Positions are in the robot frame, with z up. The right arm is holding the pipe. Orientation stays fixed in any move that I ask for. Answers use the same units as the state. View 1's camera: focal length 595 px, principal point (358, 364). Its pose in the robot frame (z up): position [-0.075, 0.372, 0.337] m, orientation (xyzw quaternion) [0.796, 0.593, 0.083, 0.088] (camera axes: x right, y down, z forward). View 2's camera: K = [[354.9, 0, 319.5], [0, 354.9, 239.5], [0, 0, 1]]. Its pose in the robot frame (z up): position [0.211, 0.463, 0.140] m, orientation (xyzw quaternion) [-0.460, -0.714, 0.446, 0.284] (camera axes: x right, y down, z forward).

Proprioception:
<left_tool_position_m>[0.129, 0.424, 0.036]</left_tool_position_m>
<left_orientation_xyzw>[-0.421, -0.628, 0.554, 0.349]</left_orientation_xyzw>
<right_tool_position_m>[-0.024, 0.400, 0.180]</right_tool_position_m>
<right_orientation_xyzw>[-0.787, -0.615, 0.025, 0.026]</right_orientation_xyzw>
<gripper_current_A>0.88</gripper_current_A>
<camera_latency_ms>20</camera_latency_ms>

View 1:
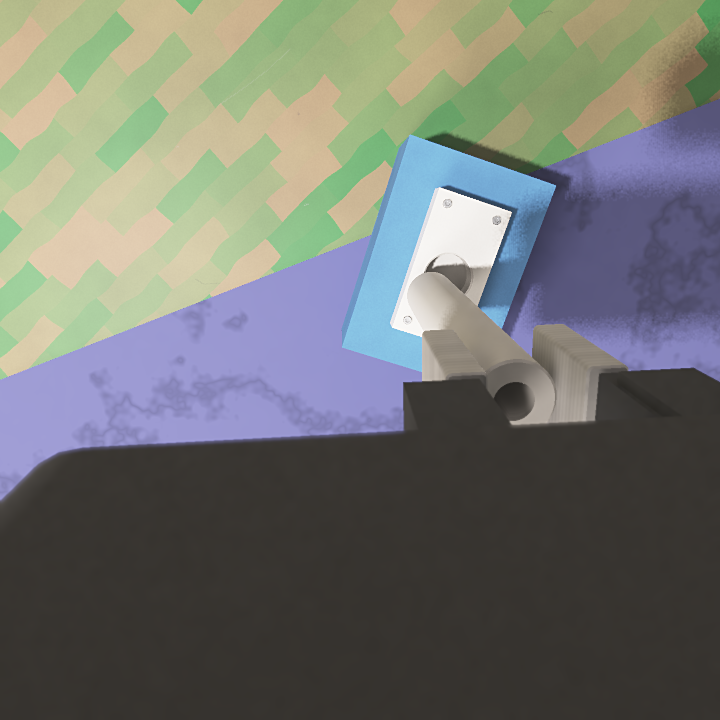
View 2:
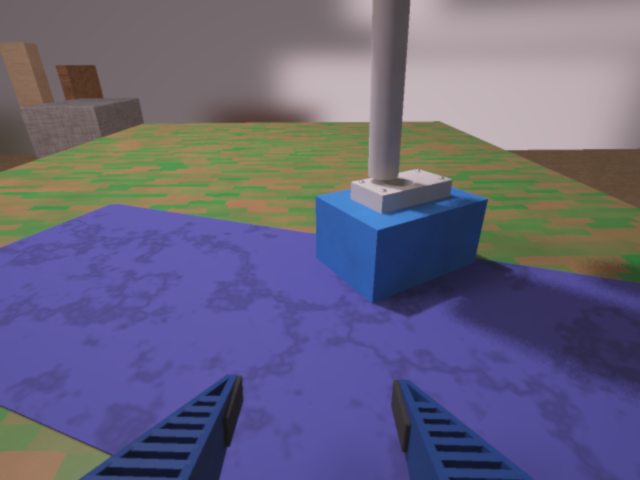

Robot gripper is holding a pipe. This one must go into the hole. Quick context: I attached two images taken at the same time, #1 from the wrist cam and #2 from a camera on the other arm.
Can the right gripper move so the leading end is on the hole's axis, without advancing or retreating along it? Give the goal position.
[-0.029, 0.410, 0.180]
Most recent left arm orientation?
[-0.421, -0.628, 0.554, 0.349]
